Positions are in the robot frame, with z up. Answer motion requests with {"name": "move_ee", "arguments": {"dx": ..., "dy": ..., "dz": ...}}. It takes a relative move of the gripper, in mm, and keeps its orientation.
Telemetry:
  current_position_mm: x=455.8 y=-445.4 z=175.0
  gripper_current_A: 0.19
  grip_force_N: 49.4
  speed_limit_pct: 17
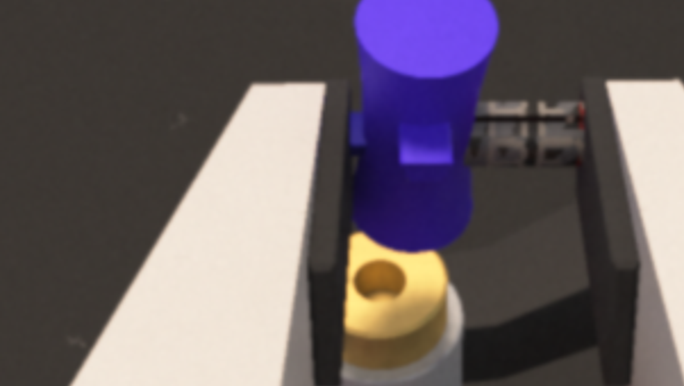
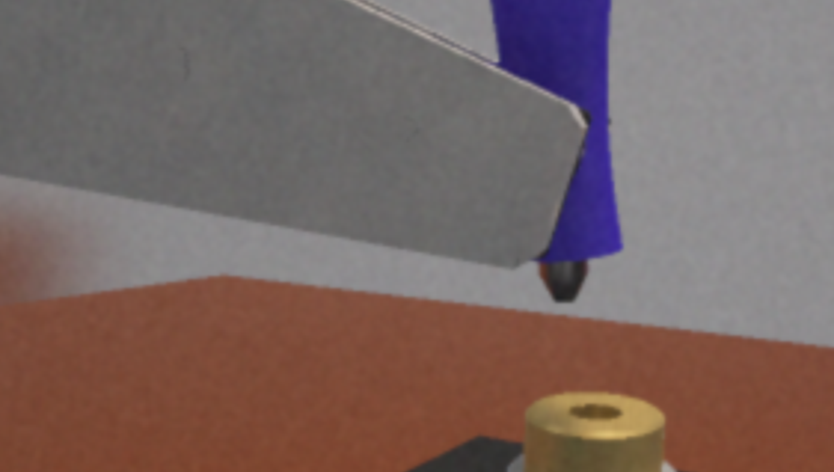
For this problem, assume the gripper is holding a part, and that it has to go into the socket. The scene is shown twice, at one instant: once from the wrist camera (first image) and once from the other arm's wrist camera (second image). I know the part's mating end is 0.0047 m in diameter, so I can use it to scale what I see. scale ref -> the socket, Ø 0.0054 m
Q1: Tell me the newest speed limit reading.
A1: 17%
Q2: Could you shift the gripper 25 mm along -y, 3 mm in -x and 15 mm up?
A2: {"name": "move_ee", "arguments": {"dx": -3.0, "dy": -25.0, "dz": 15.0}}
